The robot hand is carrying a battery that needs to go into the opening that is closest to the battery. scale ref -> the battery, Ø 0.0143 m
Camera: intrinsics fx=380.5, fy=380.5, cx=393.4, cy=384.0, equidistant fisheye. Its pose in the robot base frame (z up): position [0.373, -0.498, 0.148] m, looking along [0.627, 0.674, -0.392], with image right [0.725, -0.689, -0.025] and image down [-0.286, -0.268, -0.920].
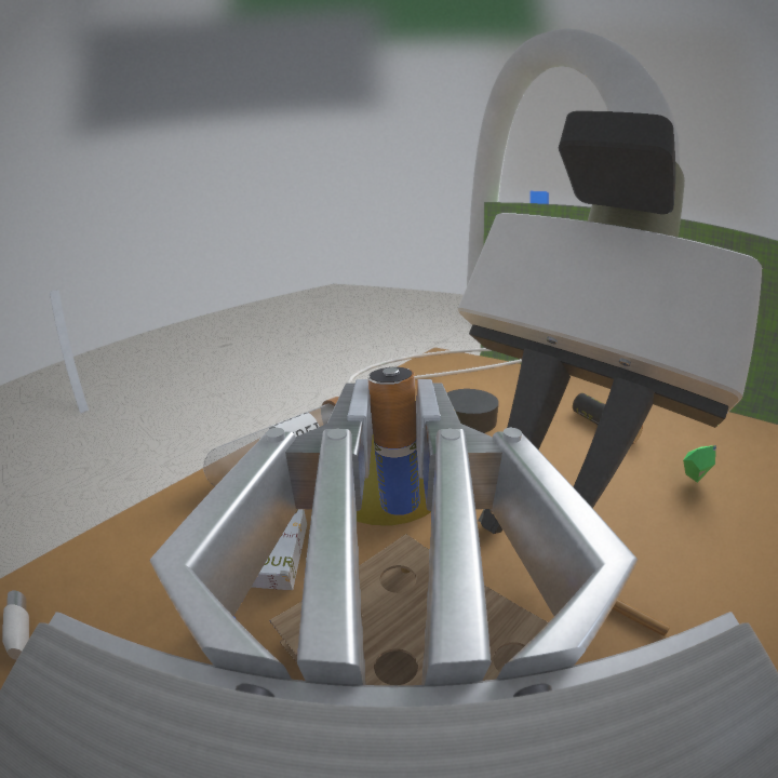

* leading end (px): (400, 502)
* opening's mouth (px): (398, 578)
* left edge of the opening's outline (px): (379, 579)
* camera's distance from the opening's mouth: 16.2 cm
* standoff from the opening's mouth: 36.3 mm
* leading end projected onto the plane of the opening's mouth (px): (401, 565)

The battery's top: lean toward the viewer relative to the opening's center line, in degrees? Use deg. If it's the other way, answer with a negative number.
-1

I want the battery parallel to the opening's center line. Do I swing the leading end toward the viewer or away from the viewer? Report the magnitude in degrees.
1 deg away

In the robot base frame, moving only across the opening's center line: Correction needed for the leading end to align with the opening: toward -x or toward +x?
-x

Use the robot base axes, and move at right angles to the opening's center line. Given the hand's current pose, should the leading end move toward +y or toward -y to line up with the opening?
-y

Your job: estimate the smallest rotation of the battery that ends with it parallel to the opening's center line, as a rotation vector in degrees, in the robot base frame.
[2, 1, 0]

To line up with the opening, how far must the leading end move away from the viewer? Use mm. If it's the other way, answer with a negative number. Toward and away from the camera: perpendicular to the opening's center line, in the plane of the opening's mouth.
-7.1

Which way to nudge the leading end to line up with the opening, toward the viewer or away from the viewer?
toward

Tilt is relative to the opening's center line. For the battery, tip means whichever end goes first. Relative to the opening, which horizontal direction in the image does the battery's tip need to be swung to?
Left

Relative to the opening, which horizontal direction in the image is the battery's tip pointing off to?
Right

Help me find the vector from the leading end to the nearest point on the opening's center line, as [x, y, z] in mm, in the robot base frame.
[-5.9, -4.2, 0.0]
